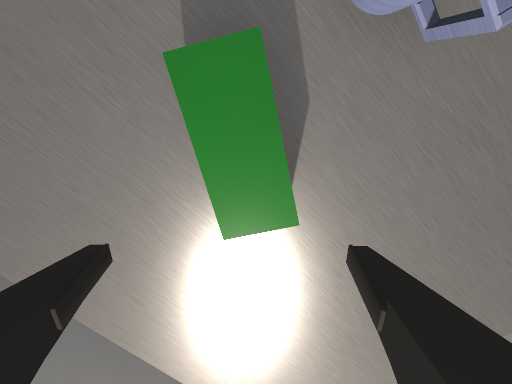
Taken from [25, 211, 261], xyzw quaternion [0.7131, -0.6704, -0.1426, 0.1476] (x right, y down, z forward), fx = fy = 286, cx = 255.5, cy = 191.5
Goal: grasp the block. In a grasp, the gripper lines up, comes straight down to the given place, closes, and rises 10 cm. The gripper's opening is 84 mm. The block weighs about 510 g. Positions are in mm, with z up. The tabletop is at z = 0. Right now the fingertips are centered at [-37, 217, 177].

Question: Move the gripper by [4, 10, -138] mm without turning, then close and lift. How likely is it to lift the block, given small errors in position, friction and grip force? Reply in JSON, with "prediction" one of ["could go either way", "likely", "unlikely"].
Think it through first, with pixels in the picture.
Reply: Open fingertips: [179, 143] and [285, 143]
Their height above the table: 38 mm
Way in: clear.
The fingers overlap it by 26 mm from their tips.
Width at the pads: 65 mm
Once gripped, the pads press on it about 10° from head-on.
Weight: about 510 g
Center of mass: [241, 138], 3 mm horizontally from the middle of where it's gripped
The pads can hold that.
Answer: {"prediction": "likely"}

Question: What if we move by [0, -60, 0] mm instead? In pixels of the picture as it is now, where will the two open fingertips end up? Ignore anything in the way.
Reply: [277, 261] and [511, 262]

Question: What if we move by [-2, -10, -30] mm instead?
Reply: [163, 218] and [347, 218]
